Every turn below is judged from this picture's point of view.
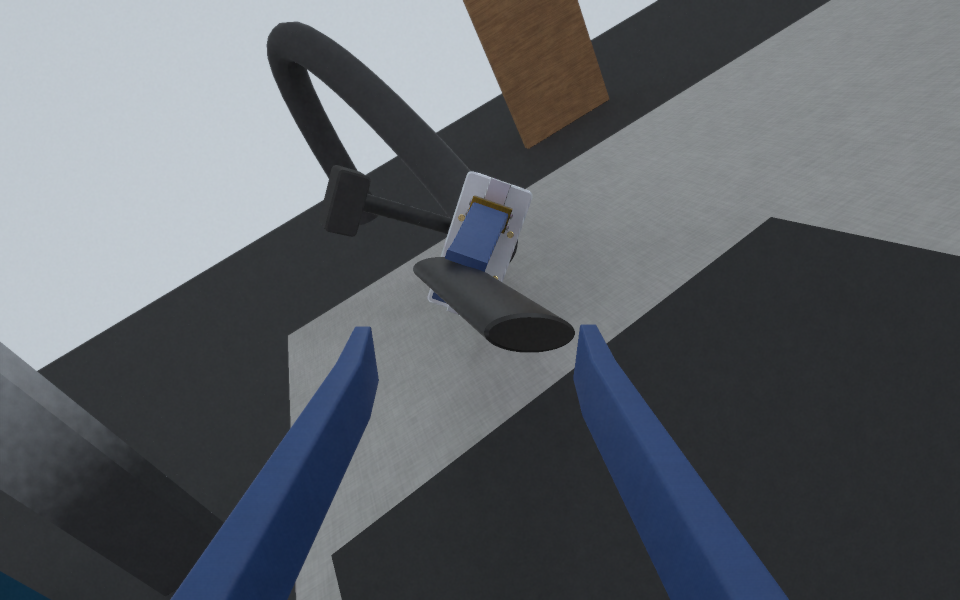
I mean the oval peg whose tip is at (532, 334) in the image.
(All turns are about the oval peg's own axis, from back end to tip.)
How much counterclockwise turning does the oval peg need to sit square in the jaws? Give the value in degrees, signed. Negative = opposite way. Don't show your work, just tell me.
-9
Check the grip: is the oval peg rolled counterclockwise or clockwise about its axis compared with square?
Counterclockwise
